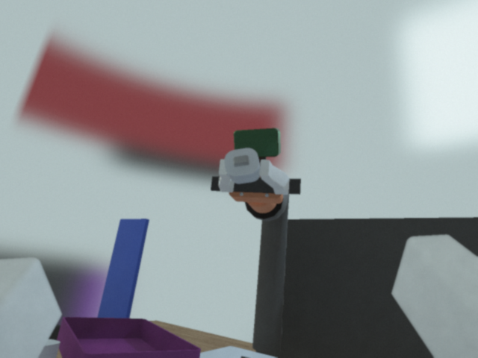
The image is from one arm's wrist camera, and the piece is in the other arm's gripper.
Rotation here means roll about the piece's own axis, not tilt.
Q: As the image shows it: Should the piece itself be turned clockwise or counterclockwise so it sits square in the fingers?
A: Clockwise
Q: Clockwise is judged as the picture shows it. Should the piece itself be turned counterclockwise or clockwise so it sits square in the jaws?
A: Clockwise
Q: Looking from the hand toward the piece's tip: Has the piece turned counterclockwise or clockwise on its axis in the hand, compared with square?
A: Clockwise
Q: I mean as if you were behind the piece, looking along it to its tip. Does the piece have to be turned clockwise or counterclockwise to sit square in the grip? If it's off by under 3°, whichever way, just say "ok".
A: Counterclockwise
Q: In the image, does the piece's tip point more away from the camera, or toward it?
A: Toward
